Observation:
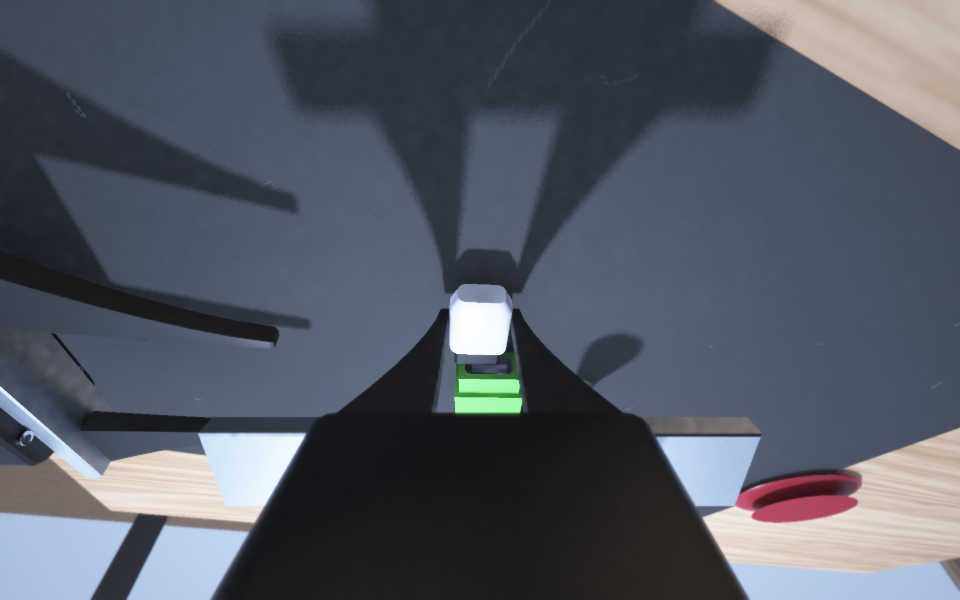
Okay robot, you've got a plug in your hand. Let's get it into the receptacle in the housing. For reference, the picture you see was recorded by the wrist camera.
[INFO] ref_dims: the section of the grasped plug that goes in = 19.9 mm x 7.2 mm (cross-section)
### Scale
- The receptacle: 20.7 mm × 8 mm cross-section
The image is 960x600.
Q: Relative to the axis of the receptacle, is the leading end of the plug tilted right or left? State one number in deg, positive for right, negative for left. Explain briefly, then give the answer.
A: Leading end at (476, 358)
30 mm back along its center line: (480, 314)
If it were straight, that would be at (478, 313)
The difference has a component of 2.3 px right
At about 2.53 px/mm, that's 2.3 / 2.53 = 0.9 mm
Its back end leans asin(0.9 / 30) = 2° that way, so its leading end points left
Answer: -2
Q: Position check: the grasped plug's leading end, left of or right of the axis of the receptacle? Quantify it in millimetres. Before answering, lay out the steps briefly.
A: Leading end at (476, 358), receptacle at (489, 365)
Gap along the axis ≈ 2.8 mm
Pushed straight in, it lands at (476, 361)
Its miss has a component of 13.2 px left
Scale that way ≈ 2.2 px/mm
Offset = 13.2 / 2.2 = 6.0 mm
Answer: Left, 6.0 mm
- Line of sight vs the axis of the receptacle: 34°
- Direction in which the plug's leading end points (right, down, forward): [-0.06, 0.69, 0.72]
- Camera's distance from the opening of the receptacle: 17.6 cm
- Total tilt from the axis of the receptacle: 2°
